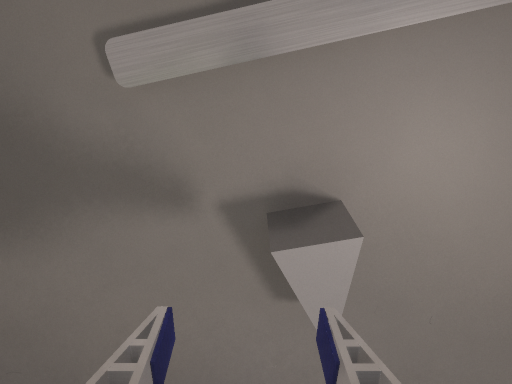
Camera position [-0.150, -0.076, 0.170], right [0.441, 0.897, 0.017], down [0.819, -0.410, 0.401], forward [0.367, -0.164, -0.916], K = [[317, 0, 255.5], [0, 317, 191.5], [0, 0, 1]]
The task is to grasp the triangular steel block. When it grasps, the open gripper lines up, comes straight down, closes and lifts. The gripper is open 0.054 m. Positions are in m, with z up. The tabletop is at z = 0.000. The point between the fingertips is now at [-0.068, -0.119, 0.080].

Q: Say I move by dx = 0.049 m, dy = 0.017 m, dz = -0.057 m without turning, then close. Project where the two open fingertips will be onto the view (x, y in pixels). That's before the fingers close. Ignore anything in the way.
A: [264, 293] and [355, 294]

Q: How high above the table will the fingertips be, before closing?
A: 0.024 m

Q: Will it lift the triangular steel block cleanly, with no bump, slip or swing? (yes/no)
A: yes
